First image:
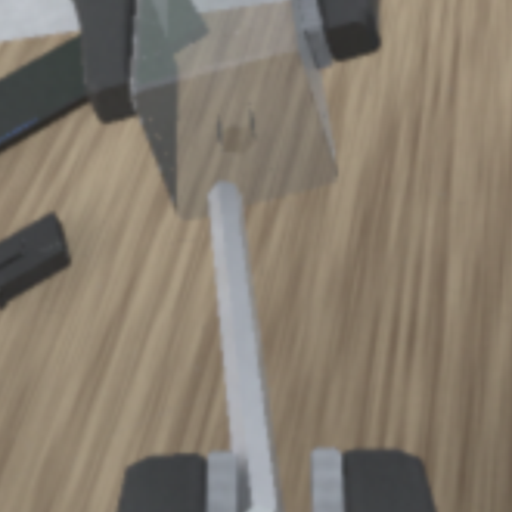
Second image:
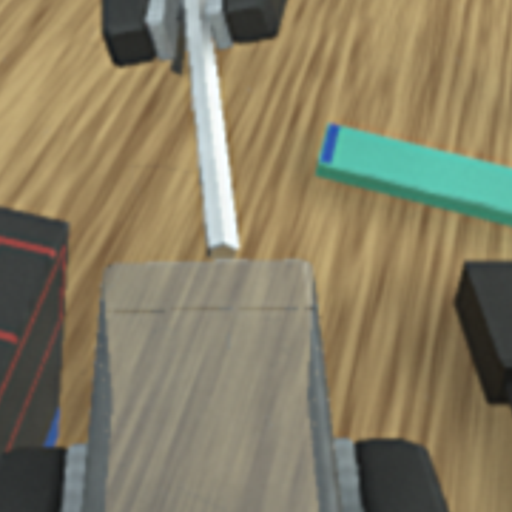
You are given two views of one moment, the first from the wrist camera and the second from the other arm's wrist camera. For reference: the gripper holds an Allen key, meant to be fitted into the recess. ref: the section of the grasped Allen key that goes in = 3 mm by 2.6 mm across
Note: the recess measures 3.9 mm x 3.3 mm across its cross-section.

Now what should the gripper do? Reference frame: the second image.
Tilt the Allen key's rear end 4° right and 5° away from the camera, pivoting on its tip. Roll it 8° clockwise, as seen from its rear end. Shift the Allen key 1.3 mm left. Then guide it straight in.

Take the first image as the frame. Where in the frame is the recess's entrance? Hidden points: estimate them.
(236, 138)

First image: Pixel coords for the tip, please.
(224, 193)

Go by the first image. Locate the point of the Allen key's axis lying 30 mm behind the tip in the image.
(257, 478)

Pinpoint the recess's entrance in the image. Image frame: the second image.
(209, 330)

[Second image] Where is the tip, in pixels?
(222, 253)

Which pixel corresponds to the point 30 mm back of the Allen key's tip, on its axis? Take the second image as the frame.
(196, 19)

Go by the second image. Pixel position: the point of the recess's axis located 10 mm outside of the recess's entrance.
(207, 233)

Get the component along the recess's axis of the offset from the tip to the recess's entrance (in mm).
7.3 mm

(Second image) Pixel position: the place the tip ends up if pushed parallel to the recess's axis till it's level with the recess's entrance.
(224, 326)

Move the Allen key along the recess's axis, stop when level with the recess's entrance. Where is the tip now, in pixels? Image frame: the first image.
(222, 139)

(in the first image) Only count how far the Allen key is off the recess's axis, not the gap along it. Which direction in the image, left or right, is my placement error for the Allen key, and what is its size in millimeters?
Left, 1.4 mm

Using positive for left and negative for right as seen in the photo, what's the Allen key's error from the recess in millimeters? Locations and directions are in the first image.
+1.4 mm
